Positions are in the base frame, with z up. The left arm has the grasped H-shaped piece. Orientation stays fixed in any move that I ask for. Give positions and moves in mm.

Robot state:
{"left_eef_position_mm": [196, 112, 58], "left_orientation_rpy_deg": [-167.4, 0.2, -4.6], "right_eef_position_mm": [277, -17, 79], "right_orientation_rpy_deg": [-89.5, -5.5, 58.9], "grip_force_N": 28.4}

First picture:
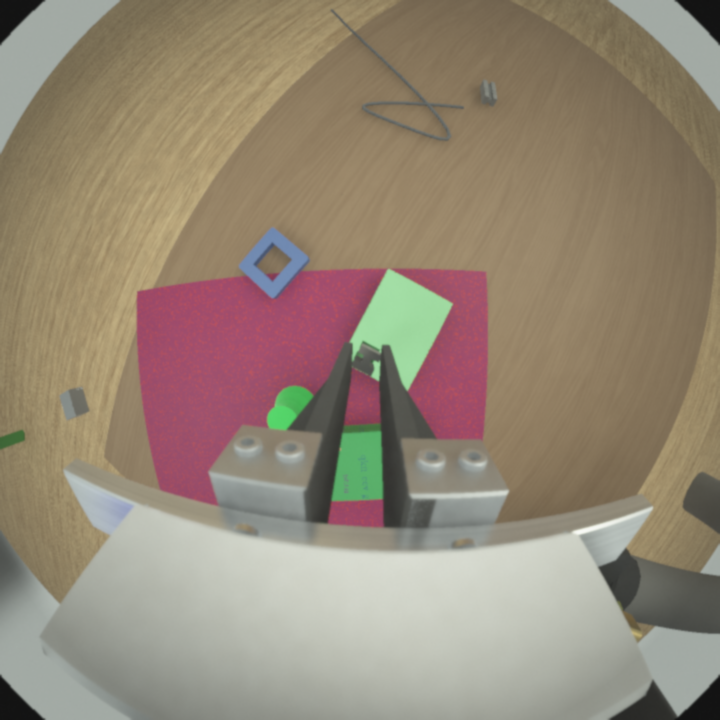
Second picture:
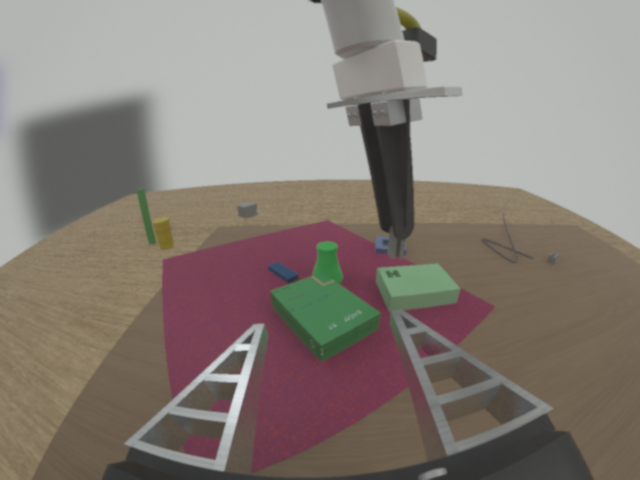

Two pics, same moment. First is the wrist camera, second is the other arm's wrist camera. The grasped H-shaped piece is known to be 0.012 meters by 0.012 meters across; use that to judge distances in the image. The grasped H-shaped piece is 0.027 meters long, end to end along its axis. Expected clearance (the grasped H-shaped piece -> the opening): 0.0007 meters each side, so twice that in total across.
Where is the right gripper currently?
[277, -17, 79]
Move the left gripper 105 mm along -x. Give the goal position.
[91, 112, 58]
